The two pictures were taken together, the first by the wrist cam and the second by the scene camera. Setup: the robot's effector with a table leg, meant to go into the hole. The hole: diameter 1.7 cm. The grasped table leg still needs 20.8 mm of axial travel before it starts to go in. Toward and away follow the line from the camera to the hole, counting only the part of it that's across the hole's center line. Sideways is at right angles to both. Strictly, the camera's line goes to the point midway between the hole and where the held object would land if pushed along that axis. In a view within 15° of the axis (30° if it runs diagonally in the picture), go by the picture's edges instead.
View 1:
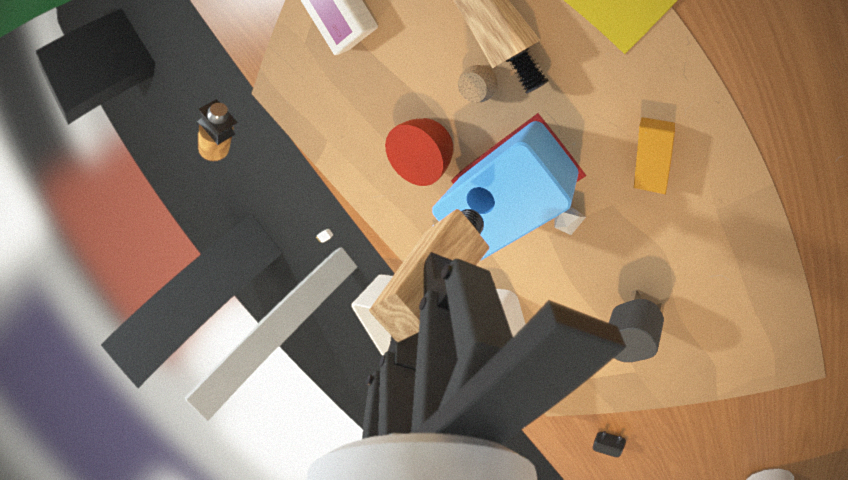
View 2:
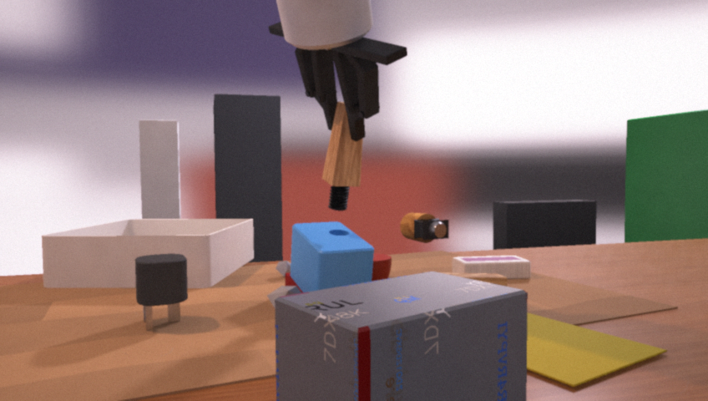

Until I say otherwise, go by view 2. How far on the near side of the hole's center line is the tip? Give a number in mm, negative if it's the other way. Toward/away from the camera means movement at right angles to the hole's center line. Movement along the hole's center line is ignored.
0.2
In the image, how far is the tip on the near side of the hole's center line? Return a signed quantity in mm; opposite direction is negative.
0.2
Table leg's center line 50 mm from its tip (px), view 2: (345, 147)
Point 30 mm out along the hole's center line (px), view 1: (462, 226)
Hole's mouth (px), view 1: (480, 200)
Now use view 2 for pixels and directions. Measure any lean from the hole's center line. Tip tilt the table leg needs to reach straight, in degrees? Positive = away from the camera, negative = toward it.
-2°
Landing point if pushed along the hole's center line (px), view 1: (482, 204)
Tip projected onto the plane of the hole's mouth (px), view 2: (335, 232)
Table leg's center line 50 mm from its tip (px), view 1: (433, 270)
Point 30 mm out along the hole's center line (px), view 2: (341, 197)
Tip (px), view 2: (337, 208)
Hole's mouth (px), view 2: (339, 232)
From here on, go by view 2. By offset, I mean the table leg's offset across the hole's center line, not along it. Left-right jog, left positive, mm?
-2.7 mm
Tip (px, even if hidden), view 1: (470, 222)
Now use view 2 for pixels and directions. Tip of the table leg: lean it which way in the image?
Right
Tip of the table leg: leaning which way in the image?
Left
